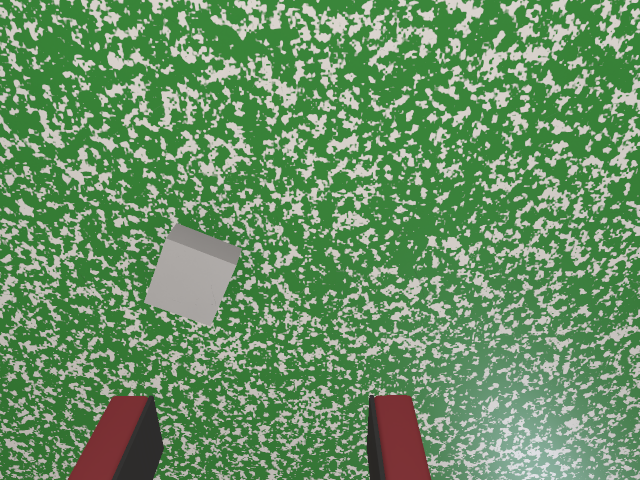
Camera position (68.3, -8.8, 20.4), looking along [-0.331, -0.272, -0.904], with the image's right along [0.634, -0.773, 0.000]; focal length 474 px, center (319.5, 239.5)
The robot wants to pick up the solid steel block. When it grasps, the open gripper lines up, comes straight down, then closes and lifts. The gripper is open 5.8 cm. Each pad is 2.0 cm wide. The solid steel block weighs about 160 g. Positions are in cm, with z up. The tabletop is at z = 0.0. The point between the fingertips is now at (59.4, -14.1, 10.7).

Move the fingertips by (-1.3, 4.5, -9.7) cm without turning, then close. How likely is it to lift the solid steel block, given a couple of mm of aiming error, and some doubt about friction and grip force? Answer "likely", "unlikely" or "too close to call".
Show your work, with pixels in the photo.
Open fingertips: (121, 223) and (252, 222)
Their height above the table: 1.0 cm
Way in: clear.
The fingers overlap it by 0.7 cm from their tips.
They meet a corner or a slope.
That's too steep for friction to hold.
Answer: unlikely
